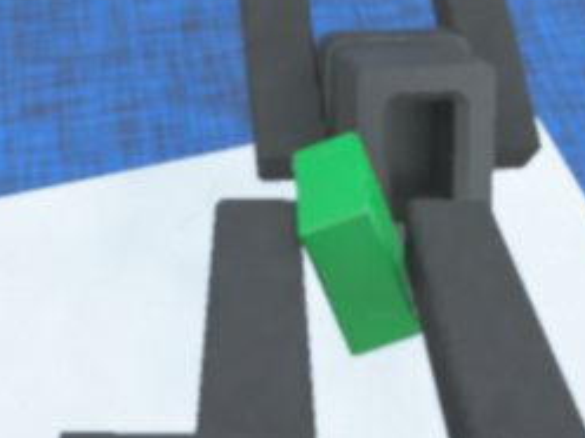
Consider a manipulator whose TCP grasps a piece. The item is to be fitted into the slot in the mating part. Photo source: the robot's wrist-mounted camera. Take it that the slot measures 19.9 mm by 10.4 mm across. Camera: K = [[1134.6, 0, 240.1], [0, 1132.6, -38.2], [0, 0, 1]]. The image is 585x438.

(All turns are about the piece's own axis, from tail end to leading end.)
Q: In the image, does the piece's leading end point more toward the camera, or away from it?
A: away
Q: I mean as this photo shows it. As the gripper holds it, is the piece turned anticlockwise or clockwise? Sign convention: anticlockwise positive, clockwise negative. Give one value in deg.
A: 22
